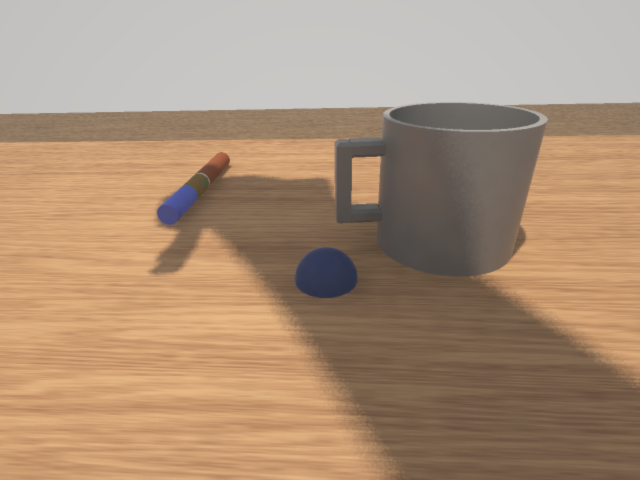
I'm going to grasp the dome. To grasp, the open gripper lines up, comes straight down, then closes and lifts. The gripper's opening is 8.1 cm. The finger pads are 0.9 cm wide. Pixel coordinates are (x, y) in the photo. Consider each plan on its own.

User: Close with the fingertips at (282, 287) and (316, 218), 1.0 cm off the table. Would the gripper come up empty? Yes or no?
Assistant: Yes

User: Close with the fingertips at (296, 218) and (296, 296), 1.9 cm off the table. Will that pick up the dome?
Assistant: No
